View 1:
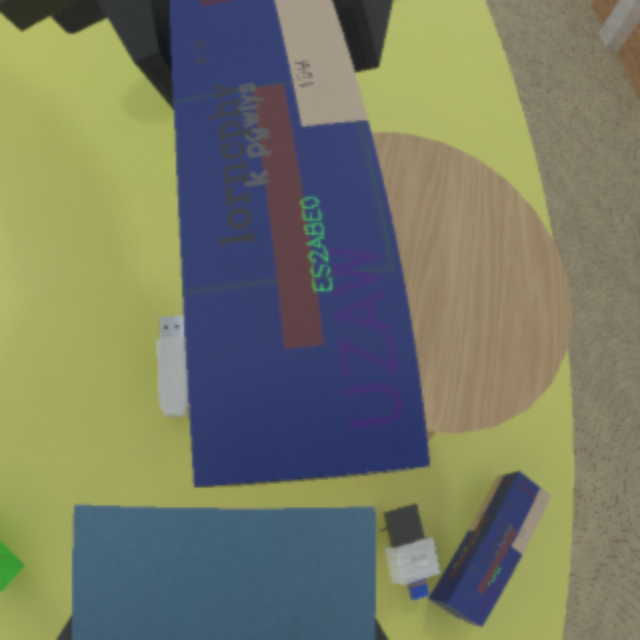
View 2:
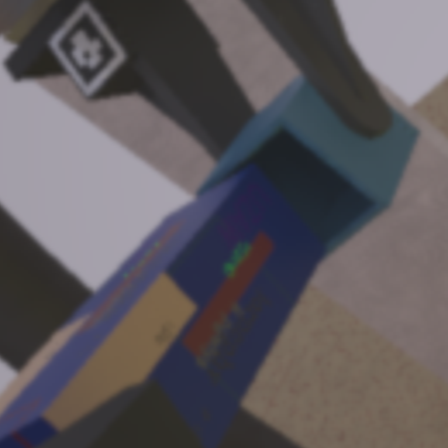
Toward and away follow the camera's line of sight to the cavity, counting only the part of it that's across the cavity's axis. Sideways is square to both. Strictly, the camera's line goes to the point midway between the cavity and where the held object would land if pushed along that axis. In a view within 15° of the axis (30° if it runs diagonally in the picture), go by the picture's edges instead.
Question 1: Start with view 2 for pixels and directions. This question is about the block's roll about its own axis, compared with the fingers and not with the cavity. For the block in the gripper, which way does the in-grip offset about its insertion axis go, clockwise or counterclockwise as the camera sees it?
counterclockwise
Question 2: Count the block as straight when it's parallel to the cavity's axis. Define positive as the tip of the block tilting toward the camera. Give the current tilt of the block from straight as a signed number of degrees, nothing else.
-5.2
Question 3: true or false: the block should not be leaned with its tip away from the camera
true
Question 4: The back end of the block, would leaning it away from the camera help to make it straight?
Yes
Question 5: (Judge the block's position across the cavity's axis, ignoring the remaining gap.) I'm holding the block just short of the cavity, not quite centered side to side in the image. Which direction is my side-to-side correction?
Rightward.
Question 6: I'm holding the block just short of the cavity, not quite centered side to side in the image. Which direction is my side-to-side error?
Leftward.
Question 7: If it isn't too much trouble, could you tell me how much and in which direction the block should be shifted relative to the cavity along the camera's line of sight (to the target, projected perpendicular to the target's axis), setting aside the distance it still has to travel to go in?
9.5 mm toward the camera
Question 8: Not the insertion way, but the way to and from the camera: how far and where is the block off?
9.5 mm too far from the camera
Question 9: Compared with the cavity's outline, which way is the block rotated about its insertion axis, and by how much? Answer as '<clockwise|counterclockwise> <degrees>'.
clockwise 10.5
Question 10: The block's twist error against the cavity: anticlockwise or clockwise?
The twist error is clockwise.
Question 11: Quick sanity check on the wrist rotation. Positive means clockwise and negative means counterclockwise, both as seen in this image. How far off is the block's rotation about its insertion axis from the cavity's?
10.5°
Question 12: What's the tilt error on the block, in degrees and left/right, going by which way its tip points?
2.7° right
